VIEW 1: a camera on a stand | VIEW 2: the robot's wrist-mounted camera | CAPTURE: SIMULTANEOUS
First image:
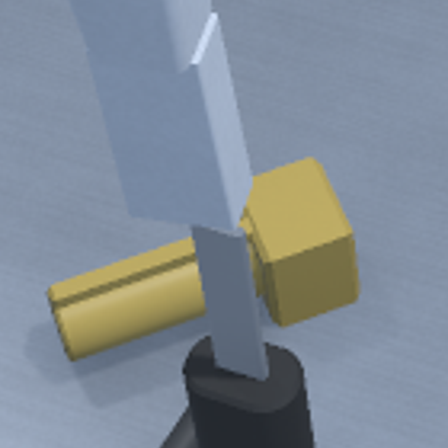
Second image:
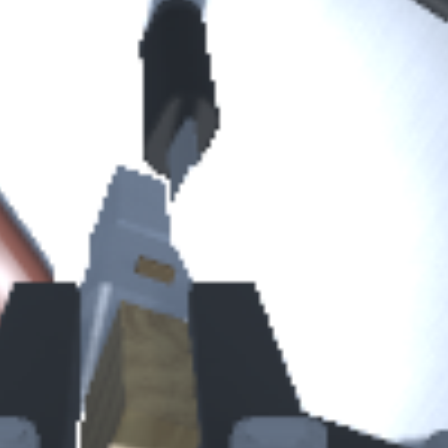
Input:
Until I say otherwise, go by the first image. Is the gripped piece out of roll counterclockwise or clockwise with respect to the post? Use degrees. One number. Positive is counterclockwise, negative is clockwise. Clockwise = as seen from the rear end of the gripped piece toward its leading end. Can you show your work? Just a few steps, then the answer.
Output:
Across its leading end, its midline runs from (138, 193) to (245, 207)
Matched to the post, that would run from (141, 186) to (242, 213)
So it's rolled about 9° counterclockwise
Final answer: 9
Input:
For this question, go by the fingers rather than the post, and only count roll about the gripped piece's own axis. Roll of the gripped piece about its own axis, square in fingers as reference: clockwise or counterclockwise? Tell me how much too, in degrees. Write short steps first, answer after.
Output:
Across its leading end, its midline runs from (138, 193) to (245, 207)
Square in the fingers, that would run from (135, 208) to (247, 192)
So it's rolled about 20° clockwise
Final answer: 20 degrees clockwise
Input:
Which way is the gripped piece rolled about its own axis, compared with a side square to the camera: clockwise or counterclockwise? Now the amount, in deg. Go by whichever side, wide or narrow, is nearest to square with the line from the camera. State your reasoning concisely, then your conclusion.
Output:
Across its leading end, its midline runs from (138, 193) to (245, 207)
Square to the camera, that would run from (136, 214) to (246, 186)
So it's rolled about 28° clockwise
Final answer: 28 degrees clockwise
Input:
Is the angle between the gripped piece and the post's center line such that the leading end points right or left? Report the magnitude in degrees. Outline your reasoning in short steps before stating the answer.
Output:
Leading end at (191, 200)
20 mm back along its center line: (158, 61)
If it were straight, that would be at (166, 63)
The difference has a component of 7.1 px left
At about 10.86 px/mm, that's 7.1 / 10.86 = 0.7 mm
Its rear end leans asin(0.7 / 20) = 2° that way, so its leading end points right
Final answer: 2 degrees right
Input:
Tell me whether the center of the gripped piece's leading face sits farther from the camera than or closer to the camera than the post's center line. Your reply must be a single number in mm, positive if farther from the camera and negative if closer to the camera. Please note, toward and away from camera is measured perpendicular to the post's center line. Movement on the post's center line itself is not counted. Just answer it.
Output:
-7.6
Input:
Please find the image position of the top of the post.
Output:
(217, 225)
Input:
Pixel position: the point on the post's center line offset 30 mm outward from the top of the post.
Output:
(182, 29)
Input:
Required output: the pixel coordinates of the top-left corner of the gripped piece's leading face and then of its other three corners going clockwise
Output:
(148, 168), (254, 181), (236, 232), (128, 218)
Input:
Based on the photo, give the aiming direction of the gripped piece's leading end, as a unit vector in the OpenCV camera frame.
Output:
[0.10, 0.75, 0.66]
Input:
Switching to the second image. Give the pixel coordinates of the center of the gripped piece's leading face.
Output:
(125, 212)
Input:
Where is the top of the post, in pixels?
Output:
(186, 188)
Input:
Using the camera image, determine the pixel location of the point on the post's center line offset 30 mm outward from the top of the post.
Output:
(193, 267)
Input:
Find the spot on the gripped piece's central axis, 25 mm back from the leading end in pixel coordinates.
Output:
(129, 276)
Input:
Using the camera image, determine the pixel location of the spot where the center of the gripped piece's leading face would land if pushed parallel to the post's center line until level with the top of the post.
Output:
(126, 179)
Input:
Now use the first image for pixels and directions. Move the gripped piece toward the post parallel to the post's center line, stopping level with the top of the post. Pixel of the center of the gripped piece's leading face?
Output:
(207, 287)
